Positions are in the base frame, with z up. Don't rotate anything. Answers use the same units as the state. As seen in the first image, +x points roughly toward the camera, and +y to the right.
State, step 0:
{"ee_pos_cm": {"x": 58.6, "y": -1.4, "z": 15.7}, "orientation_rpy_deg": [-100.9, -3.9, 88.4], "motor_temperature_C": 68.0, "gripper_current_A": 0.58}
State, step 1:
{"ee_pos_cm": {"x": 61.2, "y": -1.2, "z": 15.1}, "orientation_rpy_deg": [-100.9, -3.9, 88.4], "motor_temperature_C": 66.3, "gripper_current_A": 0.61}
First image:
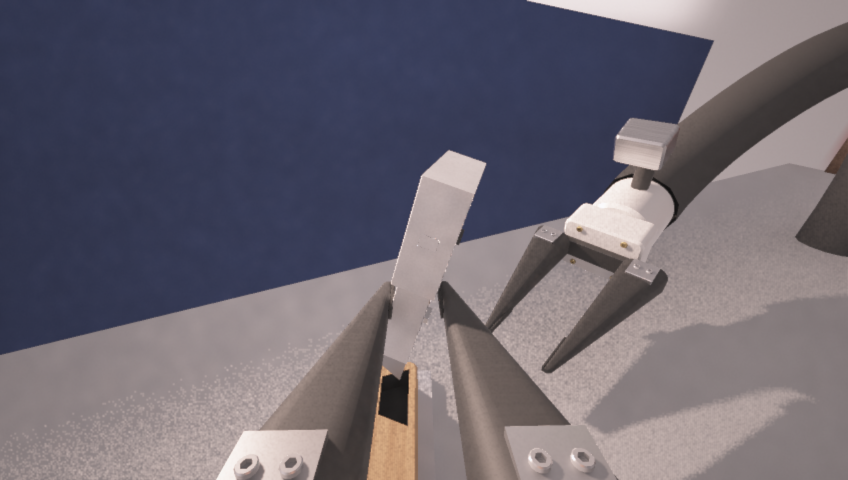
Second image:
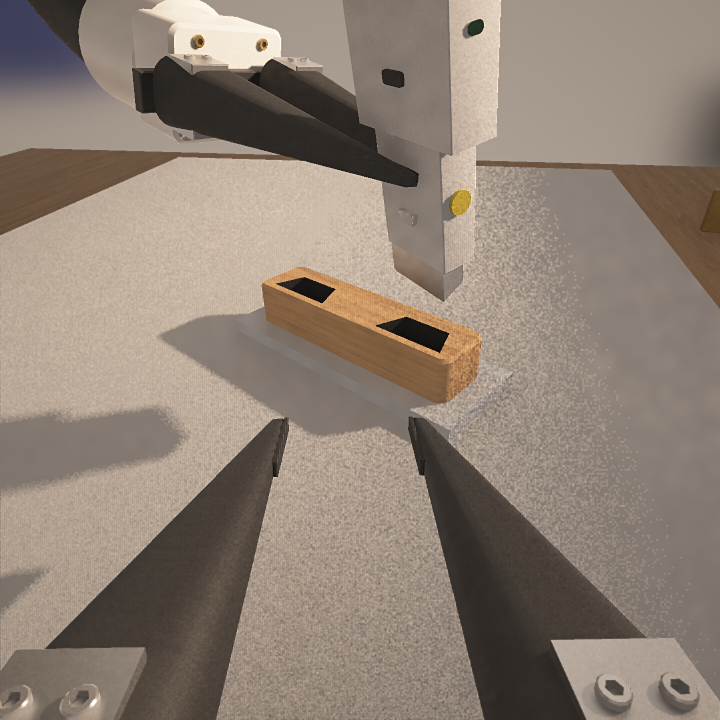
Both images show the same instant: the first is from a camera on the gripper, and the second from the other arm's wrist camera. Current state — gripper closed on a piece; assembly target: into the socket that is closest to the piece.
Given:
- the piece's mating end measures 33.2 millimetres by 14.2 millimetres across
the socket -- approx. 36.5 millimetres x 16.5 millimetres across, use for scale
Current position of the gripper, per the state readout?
{"x": 61.2, "y": -1.2, "z": 15.1}
